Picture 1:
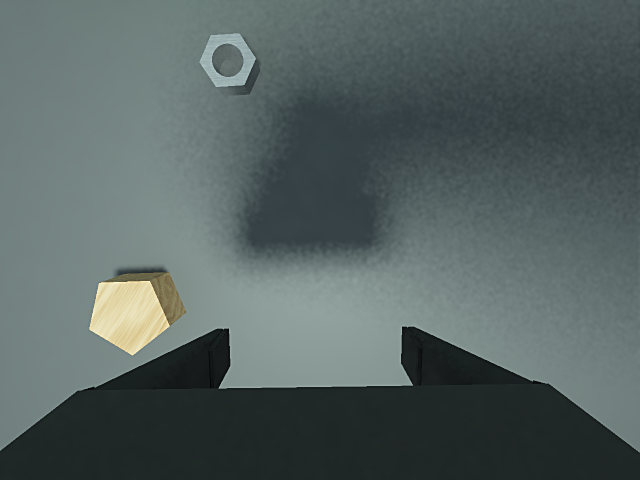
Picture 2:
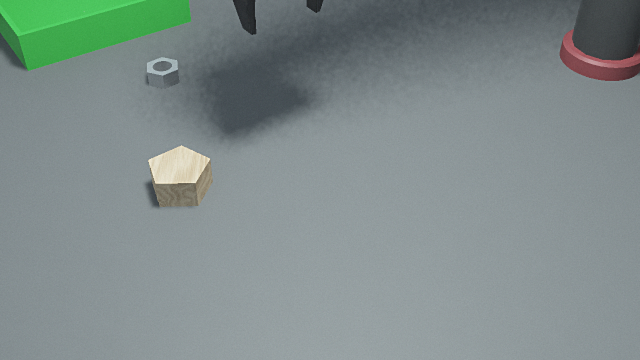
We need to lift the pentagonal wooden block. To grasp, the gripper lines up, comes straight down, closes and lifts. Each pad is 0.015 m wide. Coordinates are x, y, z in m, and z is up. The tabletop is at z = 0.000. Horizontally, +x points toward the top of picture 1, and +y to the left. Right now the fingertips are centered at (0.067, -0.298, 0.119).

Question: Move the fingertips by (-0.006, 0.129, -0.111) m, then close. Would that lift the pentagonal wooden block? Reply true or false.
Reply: true
